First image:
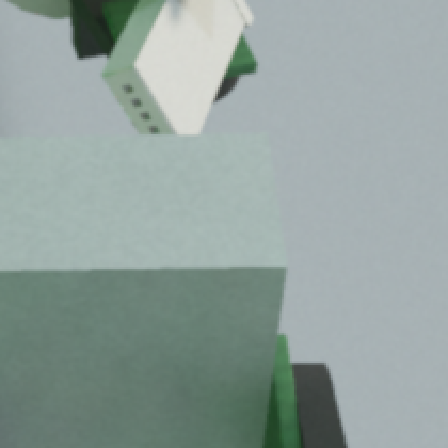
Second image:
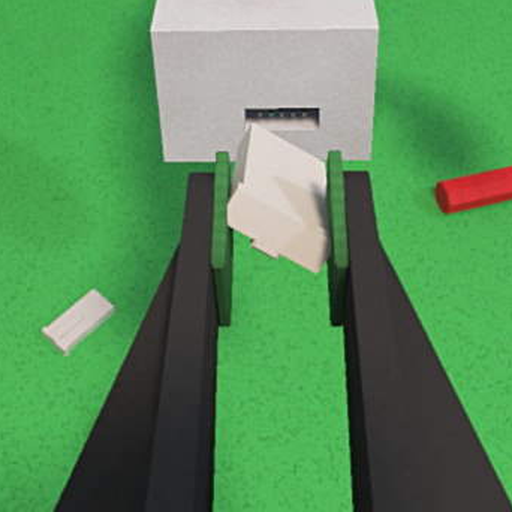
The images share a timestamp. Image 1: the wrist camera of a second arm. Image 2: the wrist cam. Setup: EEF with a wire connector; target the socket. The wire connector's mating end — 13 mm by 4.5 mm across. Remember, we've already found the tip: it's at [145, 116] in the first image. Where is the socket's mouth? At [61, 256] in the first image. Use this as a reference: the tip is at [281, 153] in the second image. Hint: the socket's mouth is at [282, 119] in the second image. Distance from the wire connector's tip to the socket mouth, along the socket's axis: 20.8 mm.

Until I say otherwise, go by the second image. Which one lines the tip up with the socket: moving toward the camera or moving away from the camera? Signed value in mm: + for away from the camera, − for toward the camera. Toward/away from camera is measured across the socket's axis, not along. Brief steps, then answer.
The second image: tip at [281, 153], socket at [282, 119]
The first image: tip at [145, 116], socket at [61, 256]
Let g be the gap along the axis, d the offset away from the second image's camera, and s the offset to the right in the second image
s ≈ -0.2 mm
In the second image it looks 5.4 mm out along the axis: 0.6 g + 0.8 d = 5.4
In the first image it looks 15.7 mm out along the axis: 0.75 g - 0.03 d + 0.66 s = 15.7
Solving: g = 20.8 mm, d = -8.8 mm
Answer: +8.8
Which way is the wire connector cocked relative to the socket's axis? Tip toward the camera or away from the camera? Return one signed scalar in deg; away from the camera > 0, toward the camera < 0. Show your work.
If it were straight, the wire connector would be seen about 39° from end-on
It's seen about 20° from end-on
Its tail end leans 39 - 20 = 19° toward the camera, so its tip points away from the camera
Answer: +19
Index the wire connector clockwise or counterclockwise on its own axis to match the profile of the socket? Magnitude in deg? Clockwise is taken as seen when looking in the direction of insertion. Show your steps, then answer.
Across its tip, its midline runs from [245, 133] to [317, 173]
Matched to the socket, that would run from [239, 153] to [323, 153]
So it's rolled about 31° clockwise
Answer: counterclockwise, 31°
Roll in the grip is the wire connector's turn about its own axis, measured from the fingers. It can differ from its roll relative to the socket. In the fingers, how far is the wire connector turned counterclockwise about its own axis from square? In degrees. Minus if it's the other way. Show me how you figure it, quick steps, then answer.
Across its tip, its midline runs from [245, 133] to [317, 173]
Square in the fingers, that would run from [239, 153] to [323, 153]
So it's rolled about 31° clockwise
Answer: -31
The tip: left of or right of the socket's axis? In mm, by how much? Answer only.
left, 0.2 mm
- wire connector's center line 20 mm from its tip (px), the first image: [193, 13]
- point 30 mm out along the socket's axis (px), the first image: [65, 62]
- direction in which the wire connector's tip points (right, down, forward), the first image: [-0.32, 0.67, -0.67]
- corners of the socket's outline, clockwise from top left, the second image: [244, 108], [319, 107], [319, 130], [245, 130]
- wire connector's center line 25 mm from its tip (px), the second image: [278, 221]
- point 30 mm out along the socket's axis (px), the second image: [284, 237]
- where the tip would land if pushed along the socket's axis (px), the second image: [280, 78]
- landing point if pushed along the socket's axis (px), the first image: [152, 257]
